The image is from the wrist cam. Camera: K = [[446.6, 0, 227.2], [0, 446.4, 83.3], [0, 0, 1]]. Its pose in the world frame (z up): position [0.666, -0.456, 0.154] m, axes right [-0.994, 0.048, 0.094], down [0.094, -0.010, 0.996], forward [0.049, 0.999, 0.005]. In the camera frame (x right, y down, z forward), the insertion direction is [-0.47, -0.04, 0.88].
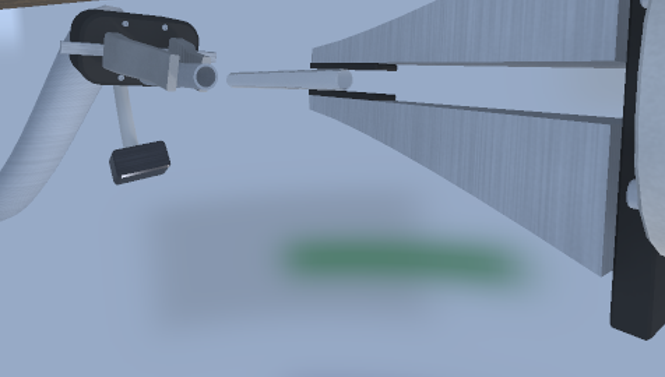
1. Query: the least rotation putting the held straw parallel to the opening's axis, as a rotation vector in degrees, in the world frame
[-2, 1, 0]
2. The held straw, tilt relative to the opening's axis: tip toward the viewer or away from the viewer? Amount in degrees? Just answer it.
0°
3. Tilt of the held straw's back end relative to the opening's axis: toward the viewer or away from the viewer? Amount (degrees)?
0°
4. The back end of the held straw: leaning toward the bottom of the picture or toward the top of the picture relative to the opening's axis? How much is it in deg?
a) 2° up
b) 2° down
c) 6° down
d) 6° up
a
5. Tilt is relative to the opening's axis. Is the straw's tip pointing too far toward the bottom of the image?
Yes
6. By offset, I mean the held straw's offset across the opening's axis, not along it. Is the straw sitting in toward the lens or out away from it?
in
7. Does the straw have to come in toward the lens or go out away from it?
out
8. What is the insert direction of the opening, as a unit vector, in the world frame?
[0.50, 0.86, -0.08]
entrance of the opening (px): (206, 76)
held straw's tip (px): (233, 80)
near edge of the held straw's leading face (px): (226, 79)
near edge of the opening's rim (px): (196, 76)
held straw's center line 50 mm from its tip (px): (294, 79)
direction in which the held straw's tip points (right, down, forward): [-0.47, -0.01, 0.88]
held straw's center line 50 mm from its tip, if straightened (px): (293, 84)
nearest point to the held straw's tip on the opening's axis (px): (246, 79)
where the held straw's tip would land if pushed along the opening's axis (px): (194, 77)
